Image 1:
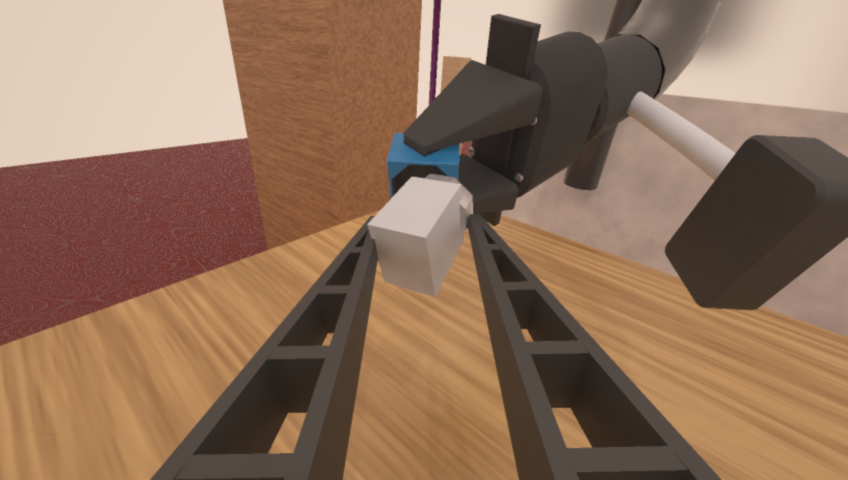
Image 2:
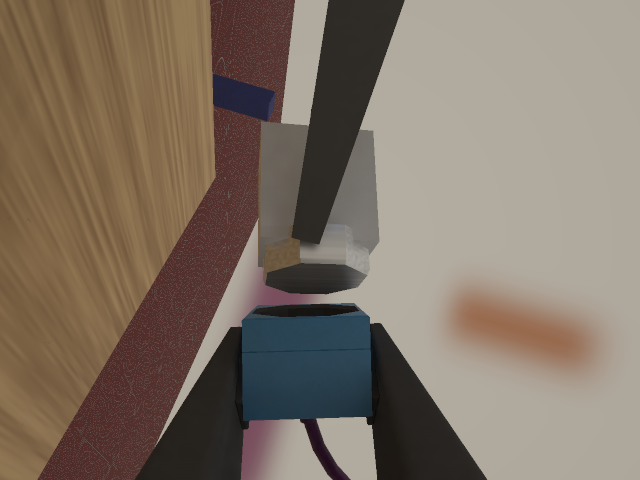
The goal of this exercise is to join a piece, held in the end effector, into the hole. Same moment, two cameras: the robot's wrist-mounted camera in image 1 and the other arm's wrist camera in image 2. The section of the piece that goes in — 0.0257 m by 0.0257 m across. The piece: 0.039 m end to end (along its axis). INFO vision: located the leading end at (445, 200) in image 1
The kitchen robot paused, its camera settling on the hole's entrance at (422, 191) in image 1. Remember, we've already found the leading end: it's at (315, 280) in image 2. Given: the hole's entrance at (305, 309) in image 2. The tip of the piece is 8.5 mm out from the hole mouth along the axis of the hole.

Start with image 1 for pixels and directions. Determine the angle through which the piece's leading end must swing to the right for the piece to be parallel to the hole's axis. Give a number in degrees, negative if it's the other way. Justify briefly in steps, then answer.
Leading end at (445, 200)
30 mm back along its center line: (414, 246)
If it were straight, that would be at (442, 251)
The difference has a component of 28.5 px to the left
At about 2.7 px/mm, that's 28.5 / 2.7 = 10.6 mm
Its rear end leans asin(10.6 / 30) = 21° that way, so its leading end points to the right
Final answer: -21
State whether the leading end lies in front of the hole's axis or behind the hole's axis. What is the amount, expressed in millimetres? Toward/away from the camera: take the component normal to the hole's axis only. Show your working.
Image 1: leading end at (445, 200), hole at (422, 191)
Image 2: leading end at (315, 280), hole at (305, 309)
Let g be the gap along the axis, d the offset away from image 1's camera, and s the offset to the right in image 1
s ≈ 10.3 mm
In image 1 it looks 2.3 mm out along the axis: 0.62 g + 0.79 d - 0.04 s = 2.3
In image 2 it looks 7.2 mm out along the axis: 0.99 g + 0.01 d - 0.11 s = 7.2
Solving: g = 8.4 mm, d = -3.2 mm
Final answer: In front, 3.2 mm
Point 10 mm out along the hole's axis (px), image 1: (420, 205)
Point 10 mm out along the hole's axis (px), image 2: (305, 273)
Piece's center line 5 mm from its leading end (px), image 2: (314, 261)
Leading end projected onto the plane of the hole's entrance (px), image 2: (315, 314)
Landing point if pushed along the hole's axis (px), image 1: (446, 188)
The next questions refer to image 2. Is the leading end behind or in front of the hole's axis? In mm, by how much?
In front, 10.4 mm
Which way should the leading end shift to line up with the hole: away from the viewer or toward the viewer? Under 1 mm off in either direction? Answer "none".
Away
